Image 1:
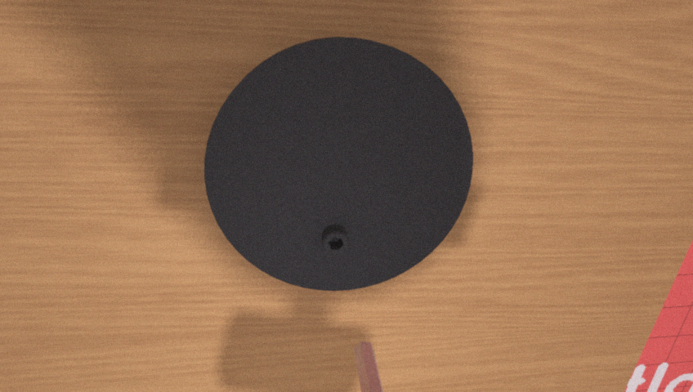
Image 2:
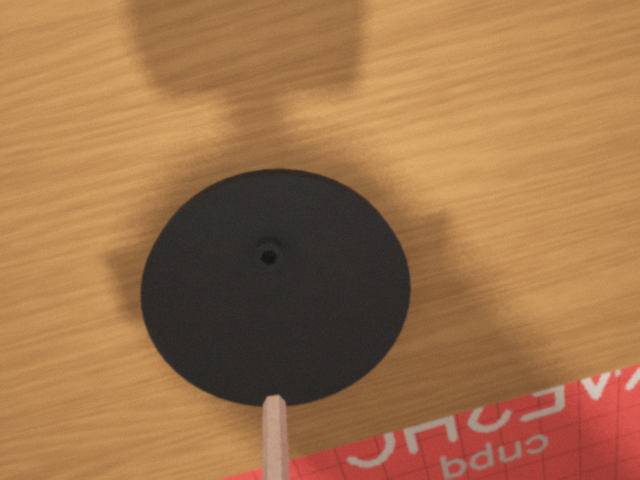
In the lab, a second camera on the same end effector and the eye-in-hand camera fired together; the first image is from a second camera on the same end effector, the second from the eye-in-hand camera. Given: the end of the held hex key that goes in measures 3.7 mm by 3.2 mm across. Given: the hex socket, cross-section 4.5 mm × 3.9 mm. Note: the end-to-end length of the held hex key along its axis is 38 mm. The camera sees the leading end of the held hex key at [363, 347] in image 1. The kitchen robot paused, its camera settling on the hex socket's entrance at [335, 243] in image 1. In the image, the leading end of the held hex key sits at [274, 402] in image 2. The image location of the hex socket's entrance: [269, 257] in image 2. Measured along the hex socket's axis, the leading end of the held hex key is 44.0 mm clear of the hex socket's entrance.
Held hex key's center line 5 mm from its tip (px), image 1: [367, 370]
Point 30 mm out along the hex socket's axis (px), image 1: [348, 315]
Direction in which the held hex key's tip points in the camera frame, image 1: [-0.11, -0.40, 0.91]
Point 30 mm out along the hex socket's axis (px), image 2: [270, 327]
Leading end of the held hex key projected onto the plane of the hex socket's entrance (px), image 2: [271, 274]
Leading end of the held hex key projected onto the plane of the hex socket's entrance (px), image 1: [339, 229]
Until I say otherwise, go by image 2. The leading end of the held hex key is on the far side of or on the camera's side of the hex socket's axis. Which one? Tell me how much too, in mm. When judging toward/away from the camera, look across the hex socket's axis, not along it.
4.7 mm to the far side
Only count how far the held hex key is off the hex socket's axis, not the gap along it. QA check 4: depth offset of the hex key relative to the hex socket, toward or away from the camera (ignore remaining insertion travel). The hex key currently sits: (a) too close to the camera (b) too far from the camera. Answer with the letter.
b
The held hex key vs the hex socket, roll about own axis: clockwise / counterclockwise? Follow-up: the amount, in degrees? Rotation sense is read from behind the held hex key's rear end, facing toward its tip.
0°
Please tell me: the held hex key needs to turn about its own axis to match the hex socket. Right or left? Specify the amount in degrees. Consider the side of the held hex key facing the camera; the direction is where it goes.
0°
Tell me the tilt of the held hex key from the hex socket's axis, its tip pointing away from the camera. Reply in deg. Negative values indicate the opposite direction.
0
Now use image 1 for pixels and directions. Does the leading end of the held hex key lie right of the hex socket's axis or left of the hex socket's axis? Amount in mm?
1.7 mm right
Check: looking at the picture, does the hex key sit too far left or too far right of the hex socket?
Too far right
